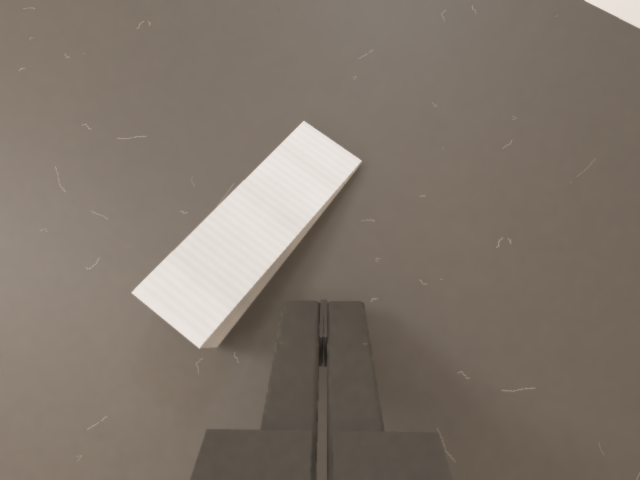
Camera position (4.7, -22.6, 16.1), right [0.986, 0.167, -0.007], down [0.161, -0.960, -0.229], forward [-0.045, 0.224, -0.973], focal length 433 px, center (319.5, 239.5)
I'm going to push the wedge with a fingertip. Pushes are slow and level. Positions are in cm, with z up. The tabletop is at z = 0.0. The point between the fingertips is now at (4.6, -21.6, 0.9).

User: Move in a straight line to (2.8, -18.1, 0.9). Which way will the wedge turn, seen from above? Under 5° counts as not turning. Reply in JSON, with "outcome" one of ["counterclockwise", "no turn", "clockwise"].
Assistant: {"outcome": "counterclockwise"}

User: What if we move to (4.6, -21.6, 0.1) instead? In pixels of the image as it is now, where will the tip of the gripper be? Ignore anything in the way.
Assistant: (323, 314)

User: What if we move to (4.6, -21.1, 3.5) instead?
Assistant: (326, 291)
